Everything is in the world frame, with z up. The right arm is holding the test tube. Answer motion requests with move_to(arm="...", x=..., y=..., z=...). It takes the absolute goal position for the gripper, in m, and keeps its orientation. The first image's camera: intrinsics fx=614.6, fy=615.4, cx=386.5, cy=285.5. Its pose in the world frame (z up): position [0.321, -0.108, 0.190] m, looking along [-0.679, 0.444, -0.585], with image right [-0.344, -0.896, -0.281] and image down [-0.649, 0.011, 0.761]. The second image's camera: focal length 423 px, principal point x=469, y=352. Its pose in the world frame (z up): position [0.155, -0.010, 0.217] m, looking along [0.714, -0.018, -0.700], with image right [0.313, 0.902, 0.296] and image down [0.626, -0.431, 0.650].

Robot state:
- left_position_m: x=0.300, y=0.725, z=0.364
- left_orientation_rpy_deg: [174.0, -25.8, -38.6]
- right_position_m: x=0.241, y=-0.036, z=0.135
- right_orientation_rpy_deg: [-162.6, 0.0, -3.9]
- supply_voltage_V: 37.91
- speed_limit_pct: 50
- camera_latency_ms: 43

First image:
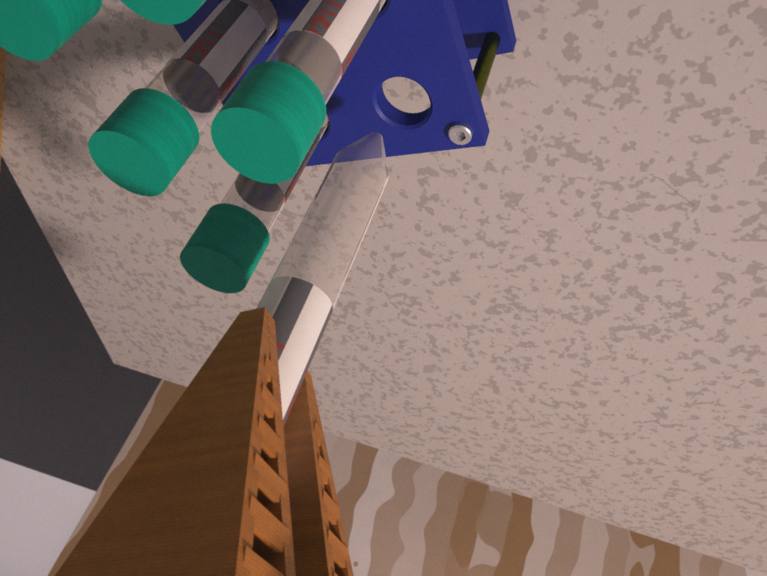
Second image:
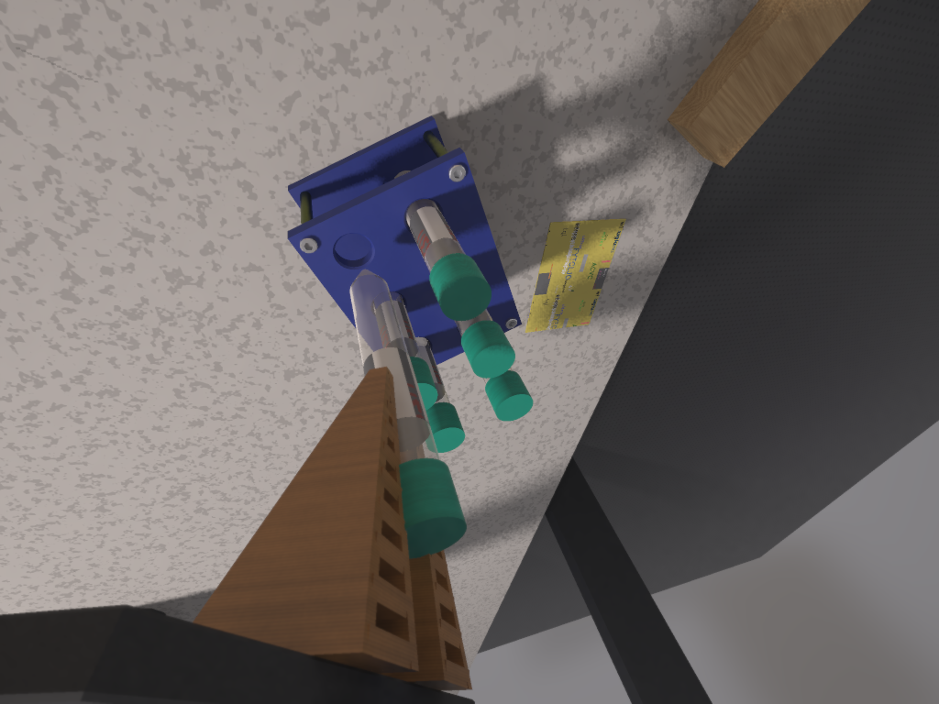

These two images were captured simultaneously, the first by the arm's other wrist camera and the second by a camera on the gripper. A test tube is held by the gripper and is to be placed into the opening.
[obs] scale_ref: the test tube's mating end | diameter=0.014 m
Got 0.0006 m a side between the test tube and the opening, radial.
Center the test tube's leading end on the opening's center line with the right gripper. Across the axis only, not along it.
move_to(arm="right", x=0.239, y=-0.038, z=0.135)
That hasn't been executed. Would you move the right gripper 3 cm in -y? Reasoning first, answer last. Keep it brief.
Now at x=0.241, y=-0.036, z=0.135
Move by x=0.000, y=-0.030, z=0.000
x: 0.241 + 0.000 = 0.241
y: -0.036 - 0.030 = -0.066
z: 0.135 + 0.000 = 0.135
Final answer: move_to(arm="right", x=0.241, y=-0.066, z=0.135)
